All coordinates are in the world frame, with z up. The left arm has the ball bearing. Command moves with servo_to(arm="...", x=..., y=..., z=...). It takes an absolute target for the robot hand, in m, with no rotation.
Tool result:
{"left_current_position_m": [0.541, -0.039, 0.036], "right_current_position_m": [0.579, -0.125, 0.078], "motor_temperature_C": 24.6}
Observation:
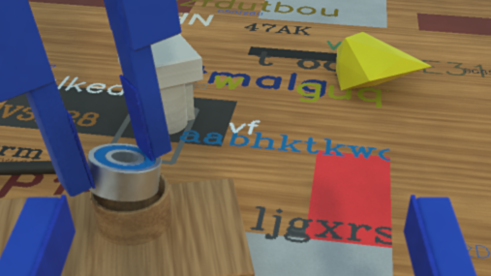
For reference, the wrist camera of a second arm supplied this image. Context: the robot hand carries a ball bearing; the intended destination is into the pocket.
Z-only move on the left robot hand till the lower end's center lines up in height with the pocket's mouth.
servo_to(arm="left", x=0.541, y=-0.039, z=0.032)
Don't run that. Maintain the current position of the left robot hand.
servo_to(arm="left", x=0.541, y=-0.039, z=0.036)
